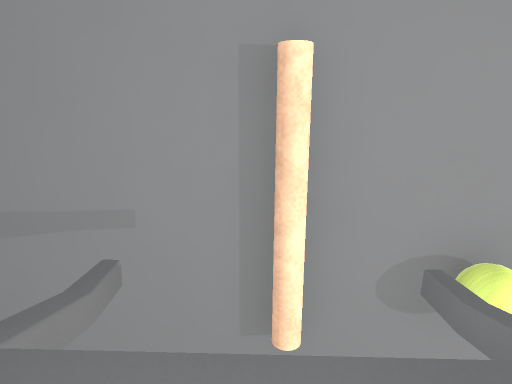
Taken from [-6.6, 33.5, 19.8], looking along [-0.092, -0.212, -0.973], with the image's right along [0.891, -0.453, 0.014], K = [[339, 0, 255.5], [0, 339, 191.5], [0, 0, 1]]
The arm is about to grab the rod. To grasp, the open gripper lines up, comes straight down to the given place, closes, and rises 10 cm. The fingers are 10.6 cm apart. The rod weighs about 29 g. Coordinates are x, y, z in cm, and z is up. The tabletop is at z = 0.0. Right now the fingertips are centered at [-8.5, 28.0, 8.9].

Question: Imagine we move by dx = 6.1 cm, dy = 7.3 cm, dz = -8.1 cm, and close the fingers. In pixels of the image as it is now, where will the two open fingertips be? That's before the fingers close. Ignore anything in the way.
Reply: [203, 36] and [405, 46]

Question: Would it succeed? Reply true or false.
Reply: true
